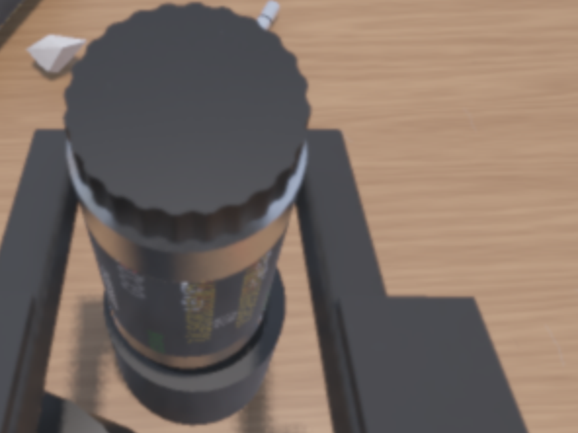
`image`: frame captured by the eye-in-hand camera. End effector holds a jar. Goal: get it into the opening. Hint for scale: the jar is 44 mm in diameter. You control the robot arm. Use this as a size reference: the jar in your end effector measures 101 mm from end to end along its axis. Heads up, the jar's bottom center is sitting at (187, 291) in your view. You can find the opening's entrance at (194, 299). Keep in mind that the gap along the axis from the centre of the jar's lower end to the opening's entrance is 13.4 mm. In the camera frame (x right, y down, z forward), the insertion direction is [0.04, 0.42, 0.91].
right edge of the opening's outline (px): (270, 300)
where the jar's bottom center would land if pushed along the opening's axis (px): (187, 306)
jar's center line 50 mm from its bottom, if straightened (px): (186, 221)
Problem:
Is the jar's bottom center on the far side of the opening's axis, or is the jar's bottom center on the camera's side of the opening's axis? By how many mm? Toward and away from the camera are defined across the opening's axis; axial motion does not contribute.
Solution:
camera's side, 2.0 mm
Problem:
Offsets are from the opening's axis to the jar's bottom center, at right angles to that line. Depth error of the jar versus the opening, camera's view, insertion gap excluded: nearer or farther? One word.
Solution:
nearer
